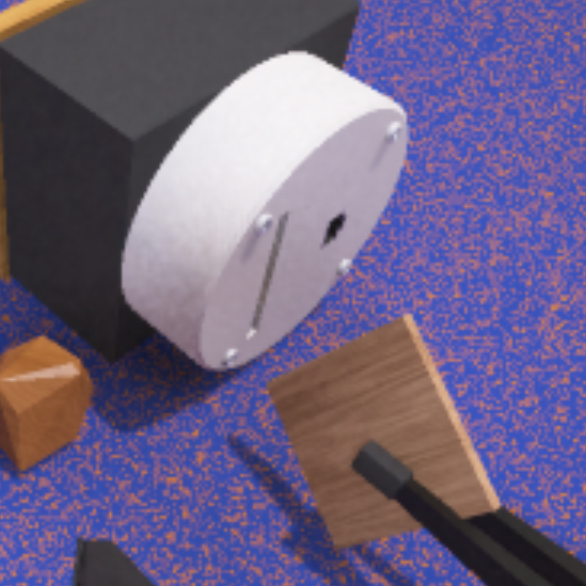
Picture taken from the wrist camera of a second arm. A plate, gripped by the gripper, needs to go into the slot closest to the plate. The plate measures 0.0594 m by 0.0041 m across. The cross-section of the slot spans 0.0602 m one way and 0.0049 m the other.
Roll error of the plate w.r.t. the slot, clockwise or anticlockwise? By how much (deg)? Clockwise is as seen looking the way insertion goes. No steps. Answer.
Clockwise, 17 deg
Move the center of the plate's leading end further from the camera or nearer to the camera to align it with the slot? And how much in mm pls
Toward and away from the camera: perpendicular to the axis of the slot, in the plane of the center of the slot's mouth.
Hard to tell from this view: probably between 3.0 mm nearer and 11.0 mm further. A closer look or another angle would help.
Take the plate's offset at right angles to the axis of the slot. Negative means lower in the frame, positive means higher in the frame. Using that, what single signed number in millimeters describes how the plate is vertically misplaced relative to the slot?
-6.2 mm
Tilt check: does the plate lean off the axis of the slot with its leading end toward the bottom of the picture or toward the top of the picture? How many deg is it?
Up, 29 deg
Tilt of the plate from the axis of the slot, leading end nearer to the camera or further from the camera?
Nearer
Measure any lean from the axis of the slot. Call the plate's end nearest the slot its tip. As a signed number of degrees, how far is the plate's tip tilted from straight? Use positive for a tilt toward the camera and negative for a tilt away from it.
+8°
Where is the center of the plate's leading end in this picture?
(331, 350)
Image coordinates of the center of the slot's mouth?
(267, 278)
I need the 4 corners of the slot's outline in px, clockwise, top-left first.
(280, 216), (290, 209), (256, 331), (247, 338)
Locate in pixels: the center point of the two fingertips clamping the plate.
(372, 444)
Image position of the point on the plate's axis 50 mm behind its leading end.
(400, 504)
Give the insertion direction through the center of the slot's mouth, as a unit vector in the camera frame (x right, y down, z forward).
[-0.67, -0.58, 0.46]
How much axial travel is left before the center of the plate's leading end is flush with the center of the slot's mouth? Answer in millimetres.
33.1 mm
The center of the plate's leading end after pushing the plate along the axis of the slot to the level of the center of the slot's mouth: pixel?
(251, 290)
